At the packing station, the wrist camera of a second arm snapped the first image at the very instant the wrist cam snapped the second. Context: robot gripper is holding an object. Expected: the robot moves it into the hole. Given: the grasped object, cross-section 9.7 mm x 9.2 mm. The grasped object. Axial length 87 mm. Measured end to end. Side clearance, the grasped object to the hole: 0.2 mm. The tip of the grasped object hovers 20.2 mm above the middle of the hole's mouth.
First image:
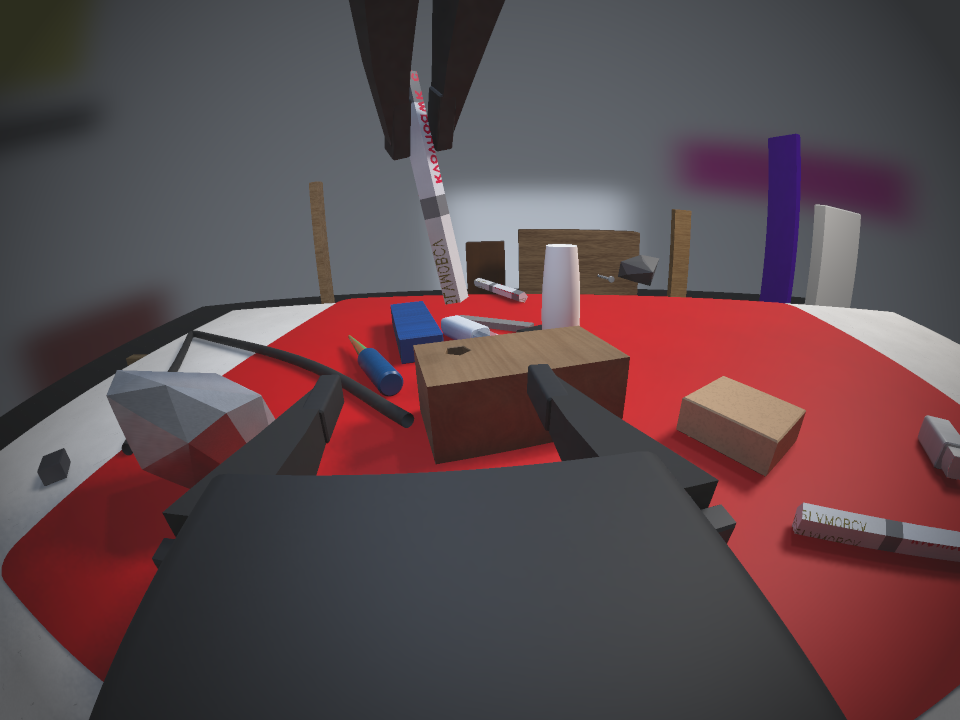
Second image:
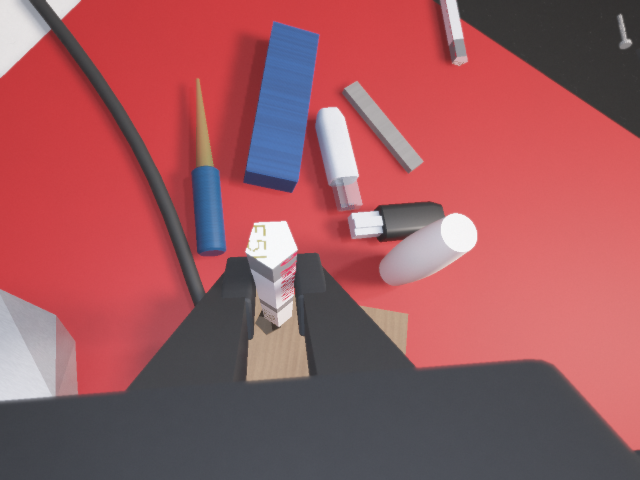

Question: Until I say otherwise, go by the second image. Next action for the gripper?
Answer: Tilt the object's tail end 10° to the right, pivoting on its tip. Roll it 11° clockwise, as seen from its tail end. Shift the object 0.6 mm to the left. Then slide it straight in.
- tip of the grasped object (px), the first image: (455, 299)
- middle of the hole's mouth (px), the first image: (457, 350)
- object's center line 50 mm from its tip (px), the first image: (424, 169)
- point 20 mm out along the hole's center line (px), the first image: (454, 300)
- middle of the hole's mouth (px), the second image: (268, 321)
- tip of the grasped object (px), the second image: (278, 312)
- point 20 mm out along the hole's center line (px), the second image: (276, 314)
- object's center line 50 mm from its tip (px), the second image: (275, 284)
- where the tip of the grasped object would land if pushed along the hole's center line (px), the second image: (269, 320)
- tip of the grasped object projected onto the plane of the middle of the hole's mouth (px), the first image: (458, 349)
